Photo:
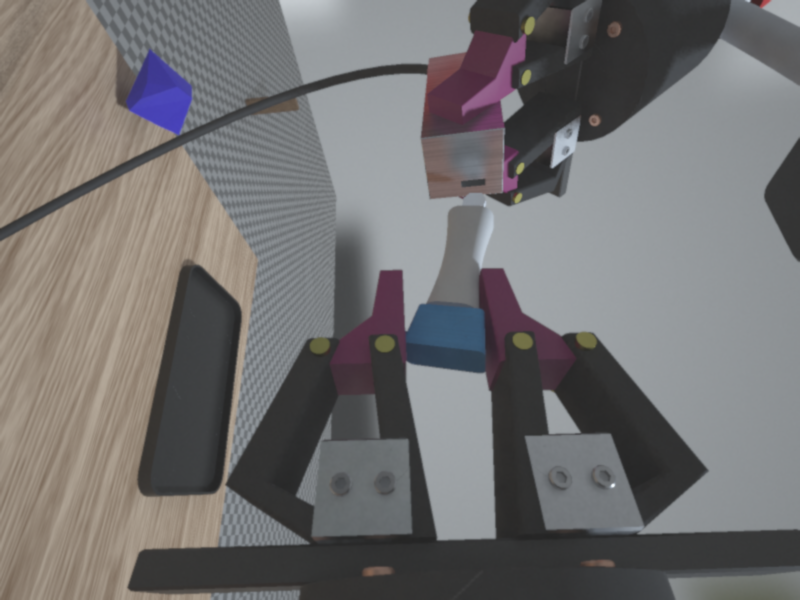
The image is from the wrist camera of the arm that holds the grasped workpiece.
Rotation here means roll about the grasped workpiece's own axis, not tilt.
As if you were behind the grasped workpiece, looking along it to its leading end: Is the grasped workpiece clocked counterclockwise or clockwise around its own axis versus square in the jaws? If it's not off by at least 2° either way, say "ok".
Counterclockwise
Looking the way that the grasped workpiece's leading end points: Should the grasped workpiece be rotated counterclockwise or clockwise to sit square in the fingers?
Clockwise
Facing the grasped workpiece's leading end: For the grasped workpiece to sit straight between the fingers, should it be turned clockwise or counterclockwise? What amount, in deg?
Counterclockwise, 11°
